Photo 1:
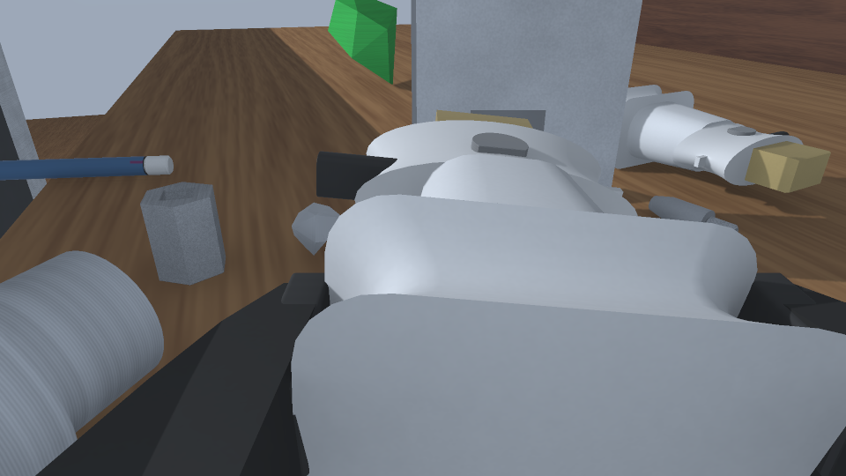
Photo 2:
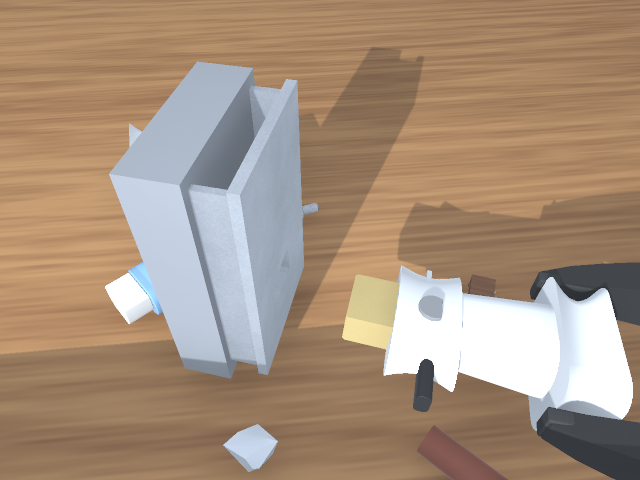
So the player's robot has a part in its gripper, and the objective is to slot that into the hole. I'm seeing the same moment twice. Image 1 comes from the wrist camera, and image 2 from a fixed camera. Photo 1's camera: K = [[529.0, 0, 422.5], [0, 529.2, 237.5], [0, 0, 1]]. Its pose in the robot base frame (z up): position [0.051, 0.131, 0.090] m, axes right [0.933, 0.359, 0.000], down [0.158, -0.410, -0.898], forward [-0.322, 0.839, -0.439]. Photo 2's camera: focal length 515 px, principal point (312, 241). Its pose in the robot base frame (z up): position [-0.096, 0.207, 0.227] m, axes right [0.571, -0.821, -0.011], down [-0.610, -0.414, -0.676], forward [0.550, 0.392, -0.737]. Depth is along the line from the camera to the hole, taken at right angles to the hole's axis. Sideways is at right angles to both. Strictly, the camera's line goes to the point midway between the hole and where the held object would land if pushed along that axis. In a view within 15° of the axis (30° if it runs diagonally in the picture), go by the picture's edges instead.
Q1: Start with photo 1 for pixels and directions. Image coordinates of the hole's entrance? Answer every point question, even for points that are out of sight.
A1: (506, 132)
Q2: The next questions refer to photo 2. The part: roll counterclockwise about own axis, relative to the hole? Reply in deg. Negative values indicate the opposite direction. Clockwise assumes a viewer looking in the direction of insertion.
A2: -6
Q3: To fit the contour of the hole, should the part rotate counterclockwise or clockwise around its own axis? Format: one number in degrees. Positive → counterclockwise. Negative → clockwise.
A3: +6
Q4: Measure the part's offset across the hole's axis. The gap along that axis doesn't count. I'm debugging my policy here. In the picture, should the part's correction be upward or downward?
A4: Upward
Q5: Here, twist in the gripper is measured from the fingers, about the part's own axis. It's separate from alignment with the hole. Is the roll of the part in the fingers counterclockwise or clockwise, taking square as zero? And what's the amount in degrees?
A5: Clockwise, 6 degrees
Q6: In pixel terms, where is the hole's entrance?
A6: (281, 277)
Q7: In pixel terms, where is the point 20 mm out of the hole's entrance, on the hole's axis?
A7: (324, 285)
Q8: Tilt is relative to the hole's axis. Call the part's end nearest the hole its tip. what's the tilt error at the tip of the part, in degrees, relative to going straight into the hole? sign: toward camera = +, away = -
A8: +3°
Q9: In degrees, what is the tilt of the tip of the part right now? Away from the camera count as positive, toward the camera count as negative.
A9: -3°
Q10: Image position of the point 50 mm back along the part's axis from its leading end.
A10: (470, 333)
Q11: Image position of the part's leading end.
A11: (349, 305)
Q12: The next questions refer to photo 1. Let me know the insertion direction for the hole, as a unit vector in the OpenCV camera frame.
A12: [0.00, -0.44, 0.90]
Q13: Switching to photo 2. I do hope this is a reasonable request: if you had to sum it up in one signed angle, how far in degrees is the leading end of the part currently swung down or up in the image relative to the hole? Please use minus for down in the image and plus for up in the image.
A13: +2°
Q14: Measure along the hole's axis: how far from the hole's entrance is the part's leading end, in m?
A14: 0.0334 m
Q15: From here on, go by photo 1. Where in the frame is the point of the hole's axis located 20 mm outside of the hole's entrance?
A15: (516, 149)
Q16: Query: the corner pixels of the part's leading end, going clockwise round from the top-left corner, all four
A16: (438, 110), (524, 118), (514, 166), (432, 158)
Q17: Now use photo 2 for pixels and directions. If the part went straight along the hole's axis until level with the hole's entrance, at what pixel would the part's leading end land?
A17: (271, 290)
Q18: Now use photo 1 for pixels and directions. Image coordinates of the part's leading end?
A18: (477, 138)
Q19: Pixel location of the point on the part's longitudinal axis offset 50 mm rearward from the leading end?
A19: (502, 227)
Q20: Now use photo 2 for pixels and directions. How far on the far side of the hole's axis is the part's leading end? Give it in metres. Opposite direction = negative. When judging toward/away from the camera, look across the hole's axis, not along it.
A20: -0.0134
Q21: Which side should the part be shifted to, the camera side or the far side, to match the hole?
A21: The far side, 13.4 mm.
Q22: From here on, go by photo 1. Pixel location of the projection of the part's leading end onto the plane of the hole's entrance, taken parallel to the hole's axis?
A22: (468, 111)
